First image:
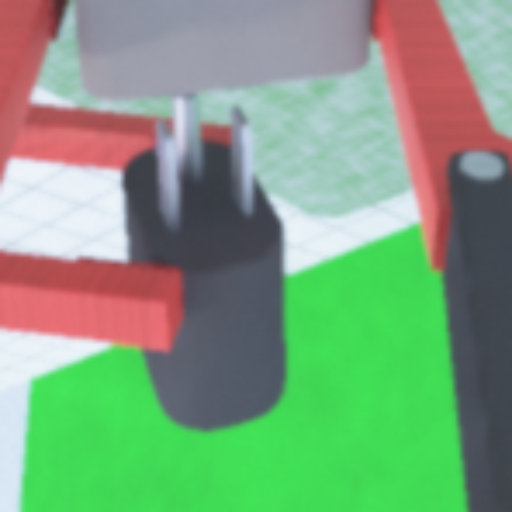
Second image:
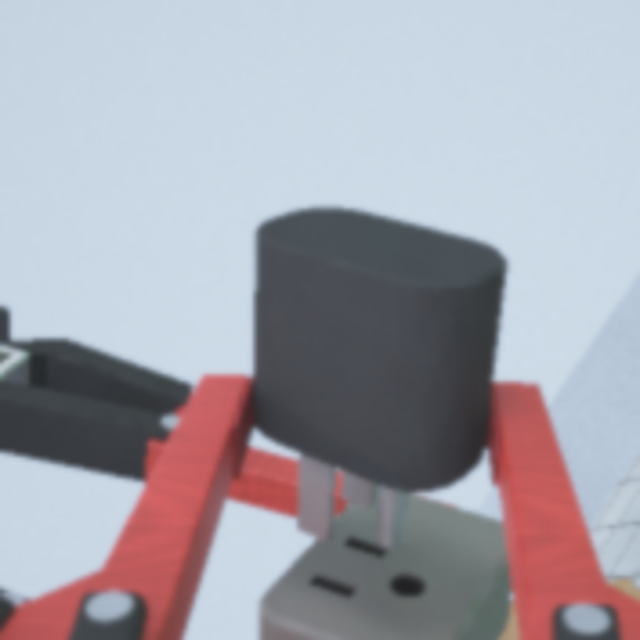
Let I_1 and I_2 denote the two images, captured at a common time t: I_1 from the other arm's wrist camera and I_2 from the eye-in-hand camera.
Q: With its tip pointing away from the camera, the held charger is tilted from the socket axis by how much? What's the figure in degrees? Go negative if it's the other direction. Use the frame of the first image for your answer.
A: 0
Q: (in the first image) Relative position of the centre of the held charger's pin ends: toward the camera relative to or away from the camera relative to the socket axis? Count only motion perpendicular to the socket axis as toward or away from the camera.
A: Toward
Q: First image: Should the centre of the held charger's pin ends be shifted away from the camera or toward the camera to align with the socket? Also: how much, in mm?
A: 3.3 mm away
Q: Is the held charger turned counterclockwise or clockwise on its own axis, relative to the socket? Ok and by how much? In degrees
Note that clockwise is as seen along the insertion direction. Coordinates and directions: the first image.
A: 8° clockwise
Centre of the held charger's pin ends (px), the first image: (194, 106)
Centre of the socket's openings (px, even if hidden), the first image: (190, 52)
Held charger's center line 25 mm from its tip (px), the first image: (200, 230)
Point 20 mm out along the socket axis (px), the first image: (195, 155)
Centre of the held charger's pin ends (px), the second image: (361, 529)
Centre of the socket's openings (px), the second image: (376, 574)
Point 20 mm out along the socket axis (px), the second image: (383, 476)
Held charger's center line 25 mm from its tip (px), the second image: (369, 399)
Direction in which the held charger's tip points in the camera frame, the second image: [-0.07, 0.90, 0.43]
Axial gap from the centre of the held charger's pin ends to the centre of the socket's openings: 8.4 mm
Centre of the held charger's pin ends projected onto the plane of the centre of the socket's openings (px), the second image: (358, 569)
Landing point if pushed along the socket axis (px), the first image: (192, 61)
